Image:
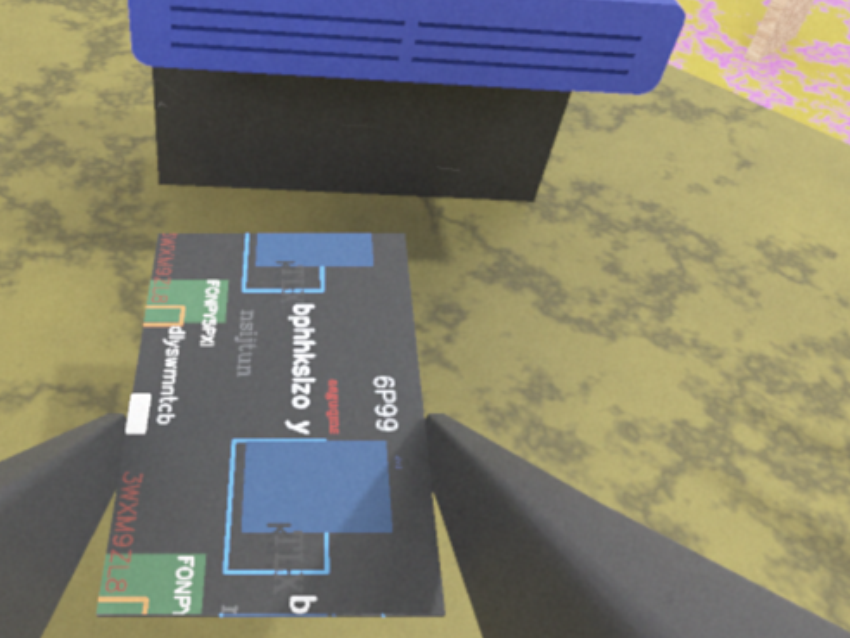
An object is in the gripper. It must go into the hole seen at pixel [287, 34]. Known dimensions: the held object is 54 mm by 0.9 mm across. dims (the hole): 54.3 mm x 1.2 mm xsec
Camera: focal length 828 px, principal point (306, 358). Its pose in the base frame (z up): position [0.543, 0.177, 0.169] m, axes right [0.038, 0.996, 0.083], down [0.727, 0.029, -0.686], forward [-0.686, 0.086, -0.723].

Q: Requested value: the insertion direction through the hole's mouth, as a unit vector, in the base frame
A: [-1.00, 0.00, 0.00]
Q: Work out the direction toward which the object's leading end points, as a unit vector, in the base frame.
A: [-1.00, 0.03, 0.08]
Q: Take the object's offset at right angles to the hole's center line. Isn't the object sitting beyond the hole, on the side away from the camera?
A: Yes
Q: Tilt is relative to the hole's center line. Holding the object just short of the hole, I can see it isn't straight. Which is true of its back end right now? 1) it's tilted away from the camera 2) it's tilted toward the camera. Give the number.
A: 1
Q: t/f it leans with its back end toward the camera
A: false
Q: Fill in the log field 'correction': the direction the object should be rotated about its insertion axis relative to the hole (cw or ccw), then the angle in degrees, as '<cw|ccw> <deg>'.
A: cw 5
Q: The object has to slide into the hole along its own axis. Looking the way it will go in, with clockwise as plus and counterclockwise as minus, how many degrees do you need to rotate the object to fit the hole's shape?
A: +5°
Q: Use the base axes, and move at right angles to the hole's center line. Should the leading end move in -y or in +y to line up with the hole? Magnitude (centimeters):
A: 0.1 cm +y
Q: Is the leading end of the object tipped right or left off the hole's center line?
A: Right
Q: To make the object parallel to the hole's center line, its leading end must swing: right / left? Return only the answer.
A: Left
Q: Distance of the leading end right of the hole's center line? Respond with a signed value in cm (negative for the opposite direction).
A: -0.3
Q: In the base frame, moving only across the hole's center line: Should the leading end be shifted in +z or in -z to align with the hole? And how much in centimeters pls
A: 2.5 cm +z
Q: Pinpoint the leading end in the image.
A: (281, 234)
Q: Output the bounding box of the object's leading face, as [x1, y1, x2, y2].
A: [164, 232, 398, 235]
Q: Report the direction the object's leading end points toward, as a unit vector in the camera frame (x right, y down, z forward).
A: [0.00, -0.78, 0.63]
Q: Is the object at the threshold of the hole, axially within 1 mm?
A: No
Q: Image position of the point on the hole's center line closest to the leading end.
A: (292, 135)
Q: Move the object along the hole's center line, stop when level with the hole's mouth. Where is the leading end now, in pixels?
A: (278, 127)
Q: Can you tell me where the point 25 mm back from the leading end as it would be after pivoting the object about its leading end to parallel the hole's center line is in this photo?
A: (283, 312)
